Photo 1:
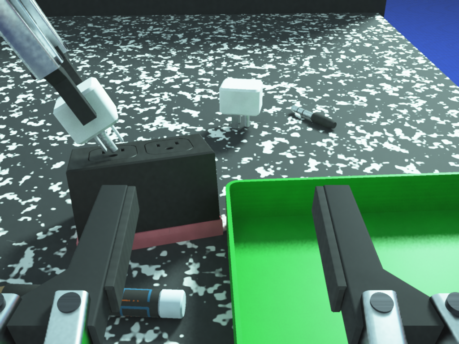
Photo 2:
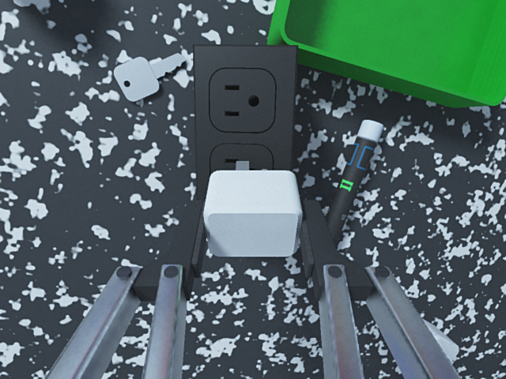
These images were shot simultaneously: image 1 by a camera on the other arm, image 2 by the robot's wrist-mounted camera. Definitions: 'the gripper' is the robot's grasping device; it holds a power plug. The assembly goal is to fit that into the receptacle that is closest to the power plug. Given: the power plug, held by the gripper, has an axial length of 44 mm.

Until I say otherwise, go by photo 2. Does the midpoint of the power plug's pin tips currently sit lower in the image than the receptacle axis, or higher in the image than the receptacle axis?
Higher

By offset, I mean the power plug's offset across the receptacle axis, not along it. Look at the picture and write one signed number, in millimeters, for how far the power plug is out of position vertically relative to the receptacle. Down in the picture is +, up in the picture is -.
-2 mm

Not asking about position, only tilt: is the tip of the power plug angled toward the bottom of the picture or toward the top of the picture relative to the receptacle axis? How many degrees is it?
26.6° up

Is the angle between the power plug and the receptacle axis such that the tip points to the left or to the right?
Left

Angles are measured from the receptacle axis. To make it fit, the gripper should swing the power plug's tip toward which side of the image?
Right

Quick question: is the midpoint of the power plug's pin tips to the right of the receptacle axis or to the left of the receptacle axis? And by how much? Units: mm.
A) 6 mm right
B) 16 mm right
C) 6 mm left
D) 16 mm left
A

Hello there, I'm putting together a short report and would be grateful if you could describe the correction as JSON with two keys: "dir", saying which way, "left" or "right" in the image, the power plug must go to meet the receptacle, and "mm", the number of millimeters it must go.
{"dir": "left", "mm": 6}
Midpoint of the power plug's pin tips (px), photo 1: (114, 148)
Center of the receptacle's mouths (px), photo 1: (112, 153)
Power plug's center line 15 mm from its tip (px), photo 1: (101, 129)
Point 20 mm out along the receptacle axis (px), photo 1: (108, 123)
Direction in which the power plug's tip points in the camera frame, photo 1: [0.48, 0.77, 0.42]
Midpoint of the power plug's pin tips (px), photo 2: (252, 172)
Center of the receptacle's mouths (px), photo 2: (241, 173)
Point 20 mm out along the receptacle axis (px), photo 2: (237, 180)
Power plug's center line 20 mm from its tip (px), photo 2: (252, 197)
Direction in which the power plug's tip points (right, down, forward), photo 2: [0.00, -0.64, 0.77]
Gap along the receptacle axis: 5 mm
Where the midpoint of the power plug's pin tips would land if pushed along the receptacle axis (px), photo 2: (253, 170)
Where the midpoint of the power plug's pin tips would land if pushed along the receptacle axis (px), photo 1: (115, 155)
